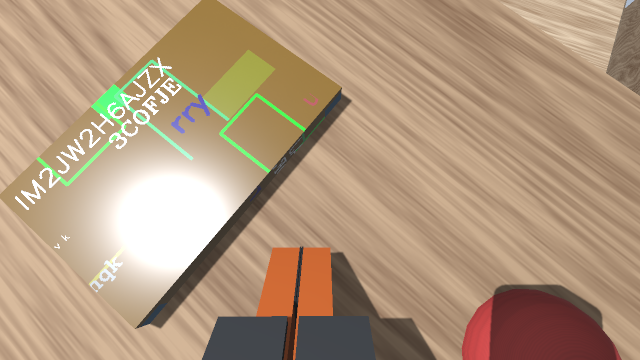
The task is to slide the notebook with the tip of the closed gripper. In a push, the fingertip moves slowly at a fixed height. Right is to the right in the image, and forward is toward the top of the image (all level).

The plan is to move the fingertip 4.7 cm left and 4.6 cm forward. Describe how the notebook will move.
It slides along with almost no turn.

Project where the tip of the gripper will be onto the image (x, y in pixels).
[207, 164]
